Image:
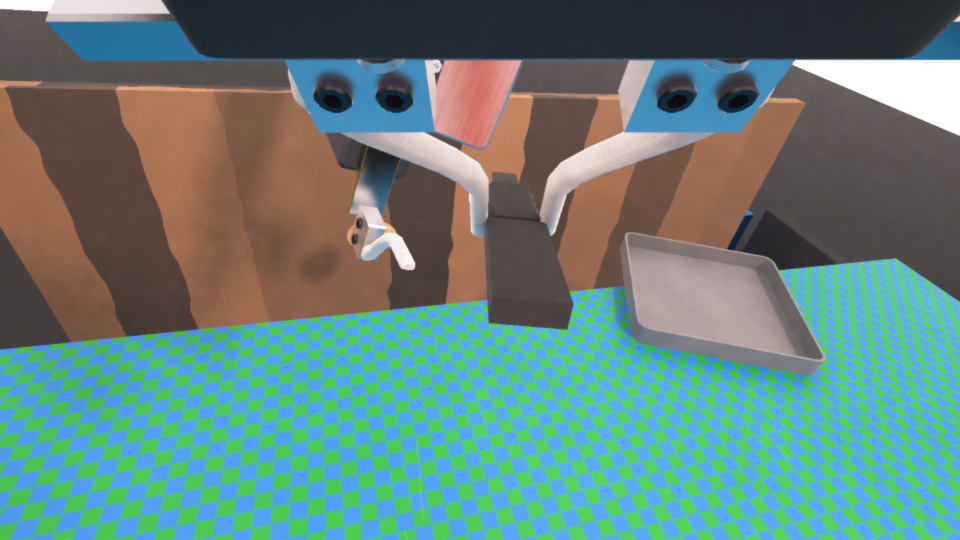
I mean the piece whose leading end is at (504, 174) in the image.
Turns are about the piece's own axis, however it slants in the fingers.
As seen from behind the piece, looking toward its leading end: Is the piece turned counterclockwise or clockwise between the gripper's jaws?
Clockwise
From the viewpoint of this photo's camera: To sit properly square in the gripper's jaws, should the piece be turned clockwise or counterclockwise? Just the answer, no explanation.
Counterclockwise
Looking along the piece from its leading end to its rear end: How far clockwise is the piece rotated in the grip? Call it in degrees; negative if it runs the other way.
-6.4
